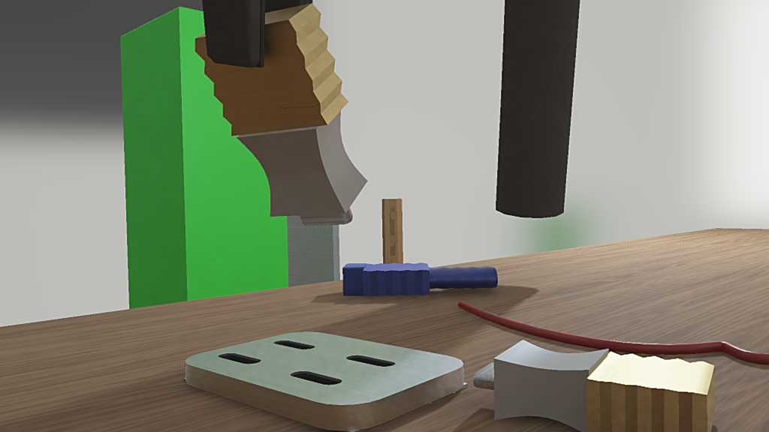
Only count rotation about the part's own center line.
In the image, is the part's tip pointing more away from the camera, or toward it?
Away
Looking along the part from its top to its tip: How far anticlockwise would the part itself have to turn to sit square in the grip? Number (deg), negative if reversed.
1
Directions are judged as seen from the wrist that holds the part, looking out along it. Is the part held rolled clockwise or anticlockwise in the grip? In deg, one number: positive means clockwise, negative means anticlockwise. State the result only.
1
